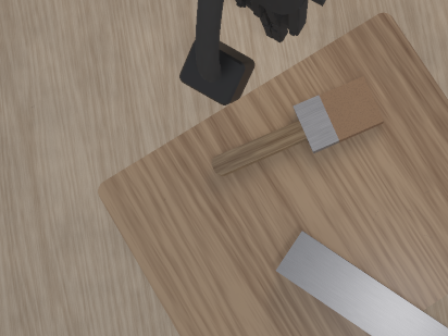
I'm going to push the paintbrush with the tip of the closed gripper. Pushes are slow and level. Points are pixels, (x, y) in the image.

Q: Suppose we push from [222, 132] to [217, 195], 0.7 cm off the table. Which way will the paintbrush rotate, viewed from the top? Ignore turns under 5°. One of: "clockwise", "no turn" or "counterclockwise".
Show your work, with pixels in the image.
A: In the image, it goes mostly down.
The center of mass is at [308, 127].
The push's line passes left of the center of mass.
Pushing down, left of the center of mass, turns it counterclockwise.
Answer: counterclockwise
